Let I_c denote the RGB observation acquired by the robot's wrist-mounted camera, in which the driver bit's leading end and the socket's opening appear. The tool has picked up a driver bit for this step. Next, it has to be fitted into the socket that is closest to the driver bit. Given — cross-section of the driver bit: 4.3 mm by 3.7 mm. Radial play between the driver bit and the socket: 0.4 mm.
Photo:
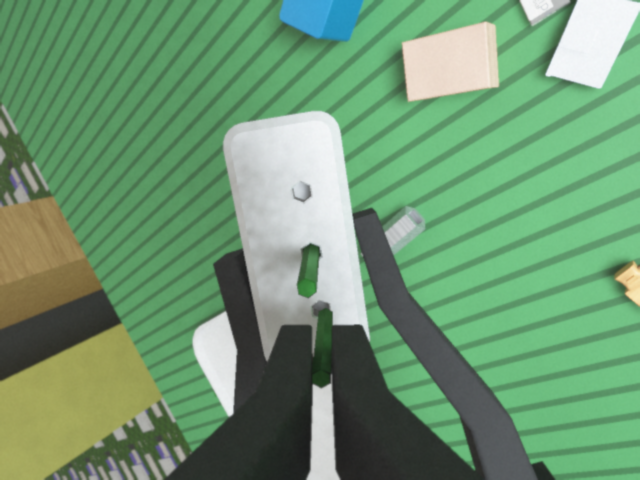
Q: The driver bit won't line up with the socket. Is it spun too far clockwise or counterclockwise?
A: It's spun 8° too far clockwise.
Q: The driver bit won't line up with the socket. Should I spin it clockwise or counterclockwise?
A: Spin it 8° counterclockwise.
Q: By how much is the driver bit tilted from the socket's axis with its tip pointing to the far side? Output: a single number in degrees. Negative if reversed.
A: 1
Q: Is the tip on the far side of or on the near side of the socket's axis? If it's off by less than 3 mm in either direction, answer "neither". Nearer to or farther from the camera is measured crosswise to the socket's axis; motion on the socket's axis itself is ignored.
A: neither
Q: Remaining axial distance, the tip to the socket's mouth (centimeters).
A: 0.10 cm
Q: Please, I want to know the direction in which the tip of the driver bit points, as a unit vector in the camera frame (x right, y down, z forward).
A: [0.04, -0.21, 0.98]
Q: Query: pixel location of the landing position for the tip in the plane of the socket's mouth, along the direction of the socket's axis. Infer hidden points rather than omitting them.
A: (325, 313)
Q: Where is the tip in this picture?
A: (325, 315)
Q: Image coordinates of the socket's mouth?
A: (321, 310)
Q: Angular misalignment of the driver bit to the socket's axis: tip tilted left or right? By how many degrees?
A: Right, 1°
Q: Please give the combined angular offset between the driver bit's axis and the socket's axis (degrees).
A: 1°
